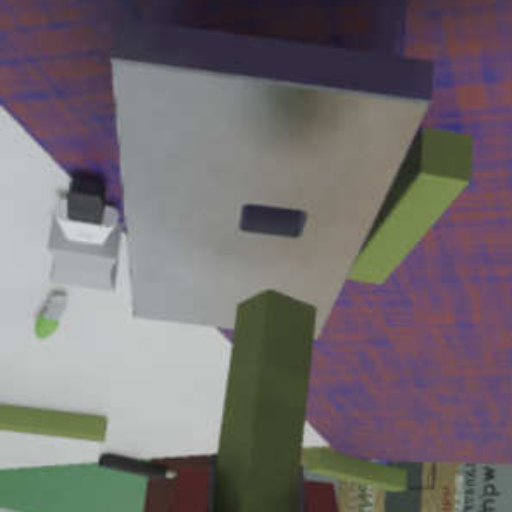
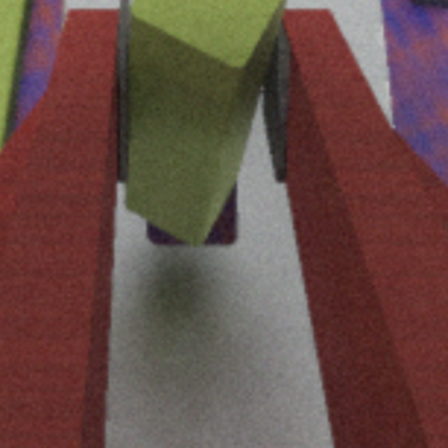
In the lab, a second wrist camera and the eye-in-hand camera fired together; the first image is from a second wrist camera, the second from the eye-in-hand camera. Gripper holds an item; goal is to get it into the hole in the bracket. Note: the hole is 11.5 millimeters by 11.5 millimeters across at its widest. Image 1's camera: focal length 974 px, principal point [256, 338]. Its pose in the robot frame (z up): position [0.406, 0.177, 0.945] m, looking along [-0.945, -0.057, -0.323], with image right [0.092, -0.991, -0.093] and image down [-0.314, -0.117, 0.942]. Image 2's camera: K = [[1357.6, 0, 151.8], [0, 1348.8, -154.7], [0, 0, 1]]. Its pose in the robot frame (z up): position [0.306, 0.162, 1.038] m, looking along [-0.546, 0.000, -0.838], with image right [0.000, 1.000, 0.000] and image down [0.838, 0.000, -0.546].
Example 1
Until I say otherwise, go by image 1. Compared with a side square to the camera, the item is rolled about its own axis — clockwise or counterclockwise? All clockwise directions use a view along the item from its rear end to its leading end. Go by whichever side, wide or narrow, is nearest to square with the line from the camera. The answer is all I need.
Clockwise

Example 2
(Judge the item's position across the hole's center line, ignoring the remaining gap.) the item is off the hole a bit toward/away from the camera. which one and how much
toward, 4.3 mm

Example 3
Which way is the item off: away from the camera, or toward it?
toward

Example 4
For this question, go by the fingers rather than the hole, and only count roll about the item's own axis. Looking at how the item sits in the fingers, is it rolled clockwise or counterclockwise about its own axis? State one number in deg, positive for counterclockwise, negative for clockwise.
-29

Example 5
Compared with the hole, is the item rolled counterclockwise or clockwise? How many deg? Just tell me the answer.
Clockwise, 29°

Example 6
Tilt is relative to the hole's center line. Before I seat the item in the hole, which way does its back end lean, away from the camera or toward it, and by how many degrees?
Toward the camera, by 3 degrees.

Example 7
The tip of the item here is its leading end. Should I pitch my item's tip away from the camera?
No.
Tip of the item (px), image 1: [276, 306]
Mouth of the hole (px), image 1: [272, 221]
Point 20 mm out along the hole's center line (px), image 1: [262, 327]
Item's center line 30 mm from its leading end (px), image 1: [255, 482]
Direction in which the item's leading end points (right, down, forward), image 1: [0.12, -0.92, 0.37]
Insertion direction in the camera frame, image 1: [0.09, -0.94, 0.32]
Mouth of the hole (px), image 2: [192, 201]
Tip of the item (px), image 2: [181, 189]
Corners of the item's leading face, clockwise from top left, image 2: [163, 131], [240, 172], [199, 249], [120, 206]
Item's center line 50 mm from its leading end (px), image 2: [209, 14]
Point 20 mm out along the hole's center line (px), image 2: [196, 144]
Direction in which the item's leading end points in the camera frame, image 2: [-0.03, 0.51, 0.86]
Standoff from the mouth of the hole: 17.6 mm
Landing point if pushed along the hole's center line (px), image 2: [178, 236]
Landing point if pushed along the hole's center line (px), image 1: [285, 211]
